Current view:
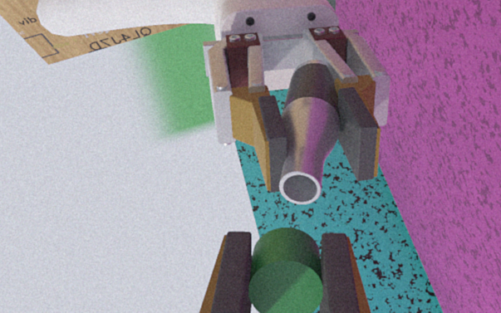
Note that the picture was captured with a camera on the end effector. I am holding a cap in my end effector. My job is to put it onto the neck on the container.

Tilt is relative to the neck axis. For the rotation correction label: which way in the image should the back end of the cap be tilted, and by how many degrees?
Left, 6°
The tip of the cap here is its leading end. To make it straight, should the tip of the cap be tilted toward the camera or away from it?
The tip should be tilted 10° toward the camera.
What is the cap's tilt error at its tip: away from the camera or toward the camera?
The tip is off by 10° away from the camera.
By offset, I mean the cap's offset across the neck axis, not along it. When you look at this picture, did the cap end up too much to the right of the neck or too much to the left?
left
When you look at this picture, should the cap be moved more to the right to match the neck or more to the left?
right
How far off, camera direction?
4.2 mm too far from the camera.
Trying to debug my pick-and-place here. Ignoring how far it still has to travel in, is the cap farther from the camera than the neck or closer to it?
Farther
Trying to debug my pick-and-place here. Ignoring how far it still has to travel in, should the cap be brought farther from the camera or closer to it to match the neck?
Closer
